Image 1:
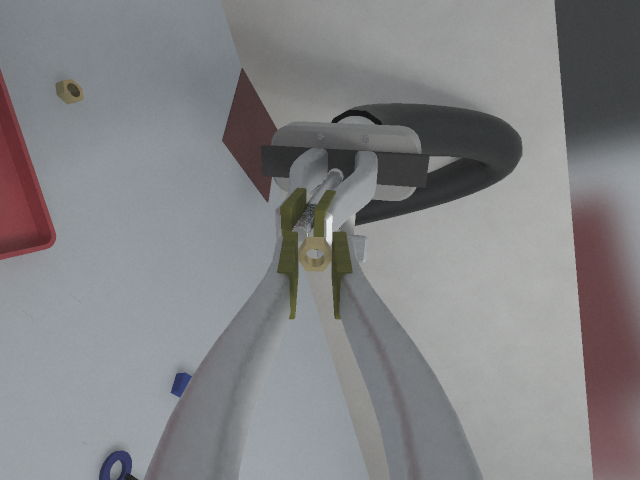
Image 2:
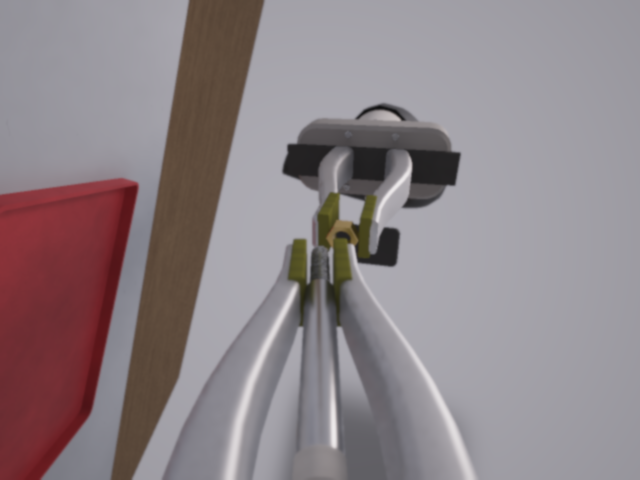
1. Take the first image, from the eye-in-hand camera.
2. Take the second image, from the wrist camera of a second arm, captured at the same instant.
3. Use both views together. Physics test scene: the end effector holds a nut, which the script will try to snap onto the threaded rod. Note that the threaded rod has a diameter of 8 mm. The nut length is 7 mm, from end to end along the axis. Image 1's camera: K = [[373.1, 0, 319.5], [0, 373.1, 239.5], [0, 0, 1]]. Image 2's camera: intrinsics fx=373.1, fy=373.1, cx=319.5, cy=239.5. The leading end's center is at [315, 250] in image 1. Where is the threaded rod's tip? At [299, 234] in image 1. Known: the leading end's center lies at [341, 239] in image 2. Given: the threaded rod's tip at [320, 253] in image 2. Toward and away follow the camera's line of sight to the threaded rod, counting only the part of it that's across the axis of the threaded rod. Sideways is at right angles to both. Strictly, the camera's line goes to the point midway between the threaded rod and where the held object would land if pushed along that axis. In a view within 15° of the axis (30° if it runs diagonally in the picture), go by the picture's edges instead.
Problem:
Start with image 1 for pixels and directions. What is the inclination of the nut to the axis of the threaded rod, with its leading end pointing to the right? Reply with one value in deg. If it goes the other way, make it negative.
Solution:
-12
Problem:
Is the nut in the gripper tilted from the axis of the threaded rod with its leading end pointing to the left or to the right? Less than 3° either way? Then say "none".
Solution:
left
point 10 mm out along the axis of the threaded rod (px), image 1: [293, 244]
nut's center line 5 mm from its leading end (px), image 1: [315, 255]
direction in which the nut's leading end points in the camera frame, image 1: [-0.01, -0.46, 0.89]
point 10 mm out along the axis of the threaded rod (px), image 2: [320, 243]
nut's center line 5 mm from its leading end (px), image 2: [343, 234]
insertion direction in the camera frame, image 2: [0.00, 0.44, -0.90]
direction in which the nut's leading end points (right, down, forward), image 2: [-0.22, 0.46, -0.86]
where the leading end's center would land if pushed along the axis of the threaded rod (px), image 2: [343, 251]
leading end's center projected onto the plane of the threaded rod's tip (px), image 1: [320, 239]
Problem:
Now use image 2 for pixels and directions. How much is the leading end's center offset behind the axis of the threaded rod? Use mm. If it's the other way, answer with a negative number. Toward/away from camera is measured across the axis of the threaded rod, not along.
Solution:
-0.6
